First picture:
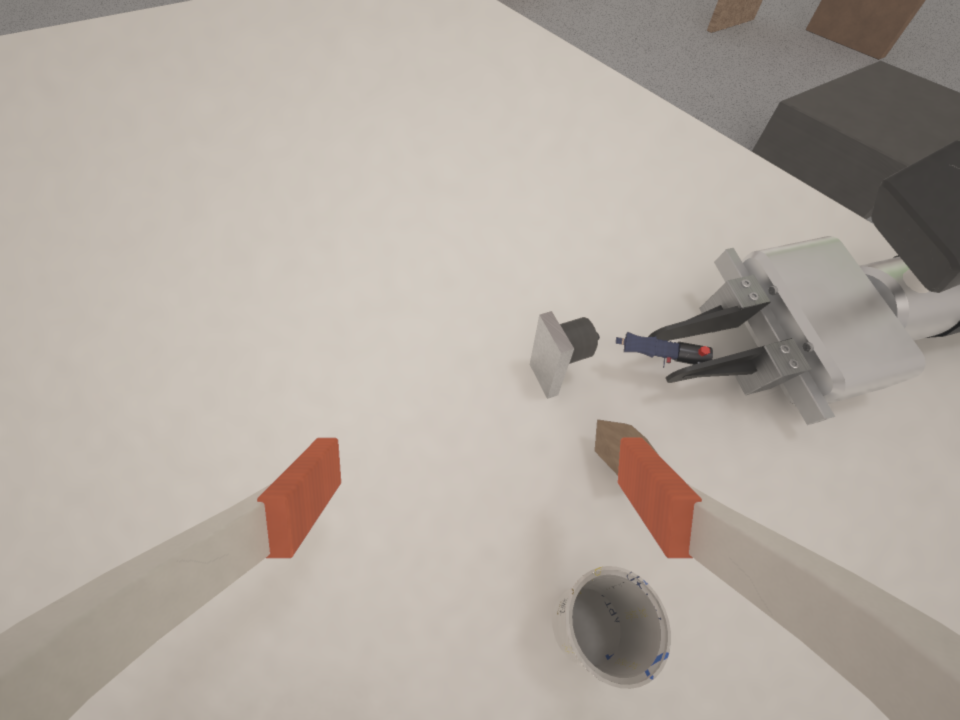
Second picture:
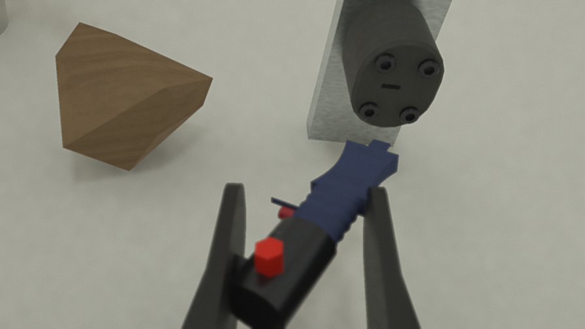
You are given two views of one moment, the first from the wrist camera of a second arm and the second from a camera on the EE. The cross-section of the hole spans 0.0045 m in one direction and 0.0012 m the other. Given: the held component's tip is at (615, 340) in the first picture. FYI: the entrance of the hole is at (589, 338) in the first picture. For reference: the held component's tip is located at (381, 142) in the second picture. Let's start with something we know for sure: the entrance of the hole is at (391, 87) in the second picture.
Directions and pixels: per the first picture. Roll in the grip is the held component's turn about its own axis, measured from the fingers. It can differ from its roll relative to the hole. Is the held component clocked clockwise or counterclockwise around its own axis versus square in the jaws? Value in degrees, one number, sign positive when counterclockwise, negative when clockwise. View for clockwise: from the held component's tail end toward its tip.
2

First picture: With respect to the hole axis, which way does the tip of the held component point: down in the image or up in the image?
Up

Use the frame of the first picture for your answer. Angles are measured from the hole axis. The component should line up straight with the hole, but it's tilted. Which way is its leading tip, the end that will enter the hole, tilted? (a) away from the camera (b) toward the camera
a

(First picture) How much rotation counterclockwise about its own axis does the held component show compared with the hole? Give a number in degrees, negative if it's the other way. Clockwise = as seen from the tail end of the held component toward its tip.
13

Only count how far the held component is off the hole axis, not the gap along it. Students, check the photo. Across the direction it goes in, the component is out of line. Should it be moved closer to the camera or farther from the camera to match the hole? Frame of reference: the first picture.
Closer

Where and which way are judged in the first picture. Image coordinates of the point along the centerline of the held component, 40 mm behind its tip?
(693, 354)

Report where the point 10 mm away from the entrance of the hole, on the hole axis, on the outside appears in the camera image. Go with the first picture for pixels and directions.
(606, 333)

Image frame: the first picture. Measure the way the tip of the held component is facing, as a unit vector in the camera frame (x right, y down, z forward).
[-0.97, -0.19, 0.13]

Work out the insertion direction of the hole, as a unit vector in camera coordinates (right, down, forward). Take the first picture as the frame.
[-0.94, 0.29, -0.19]

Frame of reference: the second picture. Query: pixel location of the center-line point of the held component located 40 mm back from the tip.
(279, 274)

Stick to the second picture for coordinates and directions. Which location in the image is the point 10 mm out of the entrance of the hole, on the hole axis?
(400, 116)

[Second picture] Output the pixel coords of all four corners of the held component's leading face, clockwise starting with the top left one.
(373, 138), (390, 143), (390, 146), (372, 141)

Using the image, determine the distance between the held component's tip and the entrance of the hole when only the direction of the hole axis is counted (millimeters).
14.5 mm

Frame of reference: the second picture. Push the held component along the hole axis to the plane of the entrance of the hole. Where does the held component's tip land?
(370, 98)

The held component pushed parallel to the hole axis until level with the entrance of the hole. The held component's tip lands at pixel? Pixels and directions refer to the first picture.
(591, 347)

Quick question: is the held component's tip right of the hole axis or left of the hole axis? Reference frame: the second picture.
Left

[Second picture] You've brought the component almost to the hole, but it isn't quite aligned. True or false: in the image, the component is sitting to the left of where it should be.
True
